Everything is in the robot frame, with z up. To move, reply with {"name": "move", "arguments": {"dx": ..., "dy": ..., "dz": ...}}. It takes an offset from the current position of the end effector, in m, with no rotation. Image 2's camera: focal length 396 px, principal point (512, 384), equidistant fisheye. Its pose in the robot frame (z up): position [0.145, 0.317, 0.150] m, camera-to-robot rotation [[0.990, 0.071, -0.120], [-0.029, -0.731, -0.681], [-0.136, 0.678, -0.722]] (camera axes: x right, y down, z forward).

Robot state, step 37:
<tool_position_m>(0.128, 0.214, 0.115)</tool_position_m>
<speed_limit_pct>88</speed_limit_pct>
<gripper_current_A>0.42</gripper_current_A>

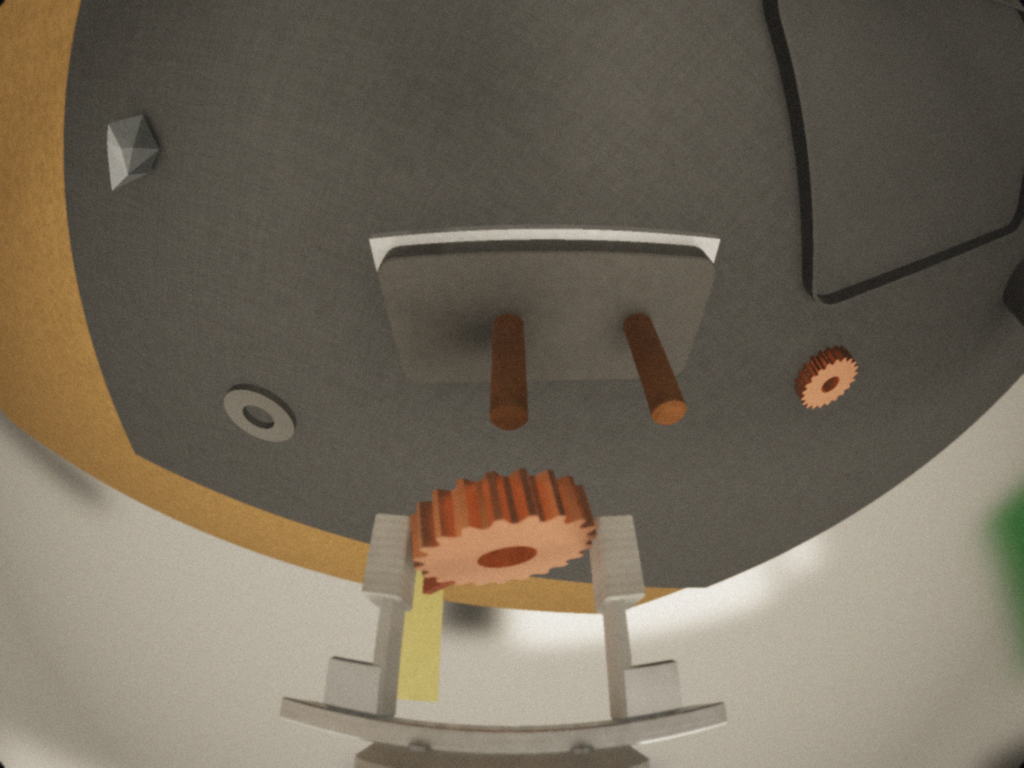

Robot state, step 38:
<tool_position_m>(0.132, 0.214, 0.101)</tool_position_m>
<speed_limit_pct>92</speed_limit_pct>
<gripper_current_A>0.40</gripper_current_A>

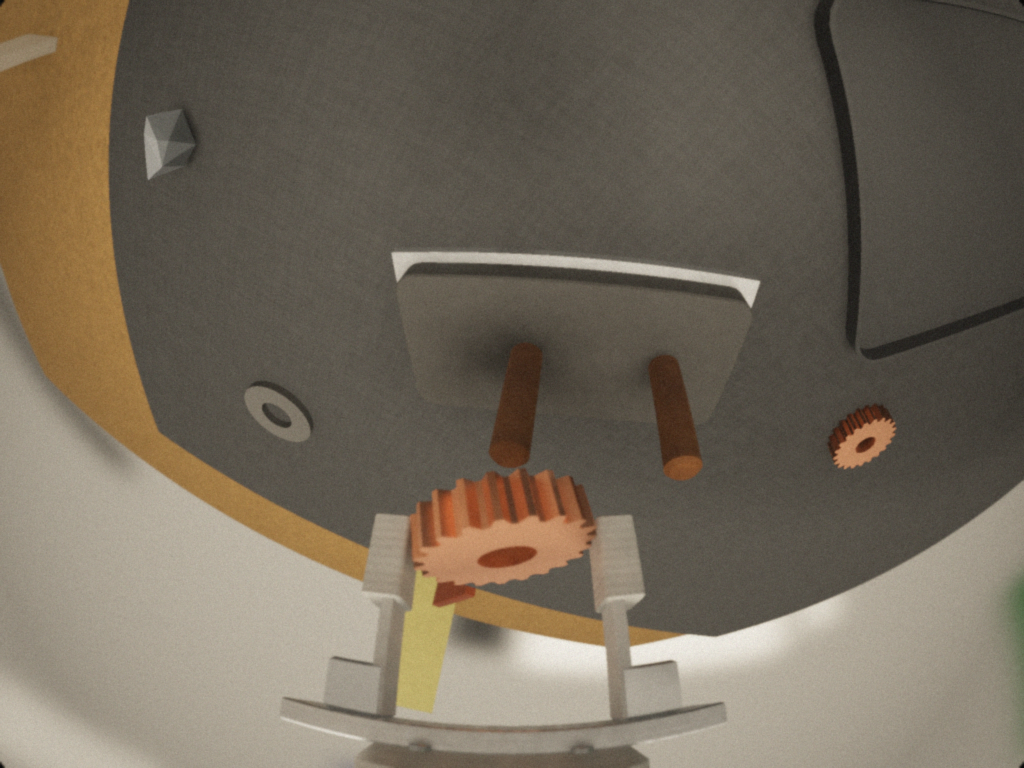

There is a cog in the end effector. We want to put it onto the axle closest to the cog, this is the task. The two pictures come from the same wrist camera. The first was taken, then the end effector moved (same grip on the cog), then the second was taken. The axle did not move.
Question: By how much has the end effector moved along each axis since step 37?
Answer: (0.004, 0.000, -0.014)
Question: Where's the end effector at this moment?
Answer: (0.132, 0.214, 0.101)
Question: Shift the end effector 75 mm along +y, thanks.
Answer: {"name": "move", "arguments": {"dx": 0.000, "dy": 0.075, "dz": 0.000}}
